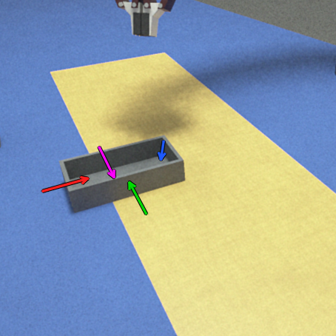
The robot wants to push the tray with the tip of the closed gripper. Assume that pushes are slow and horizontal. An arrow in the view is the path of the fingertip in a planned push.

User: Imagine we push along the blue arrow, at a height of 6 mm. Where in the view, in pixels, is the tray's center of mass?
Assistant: [123, 173]

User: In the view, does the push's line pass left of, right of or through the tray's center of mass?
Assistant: Right of it

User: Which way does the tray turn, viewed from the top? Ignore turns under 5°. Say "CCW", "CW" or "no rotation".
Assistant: CW
